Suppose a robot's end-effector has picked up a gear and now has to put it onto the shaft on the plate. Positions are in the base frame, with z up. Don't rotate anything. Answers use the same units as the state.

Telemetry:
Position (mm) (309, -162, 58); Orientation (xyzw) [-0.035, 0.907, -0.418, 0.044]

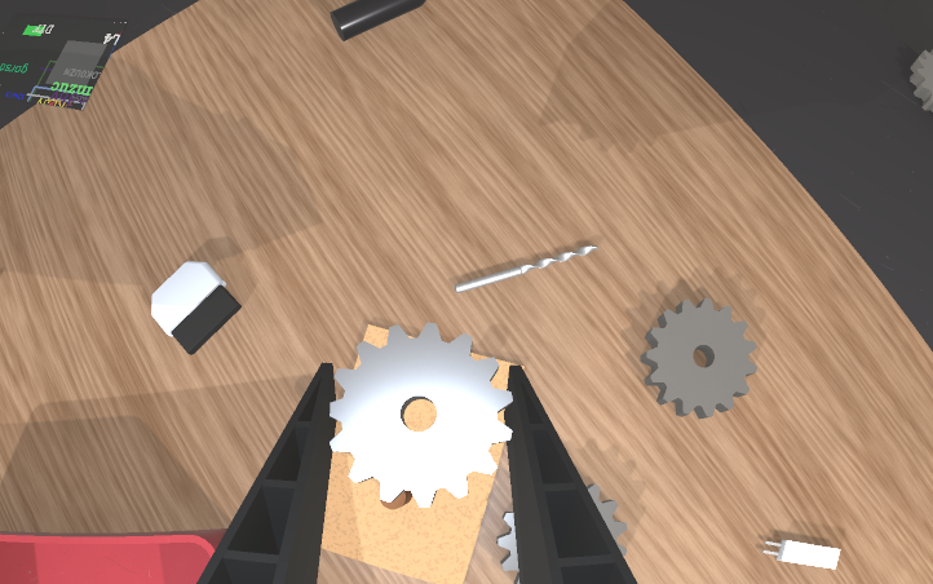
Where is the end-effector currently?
(309, -162, 58)
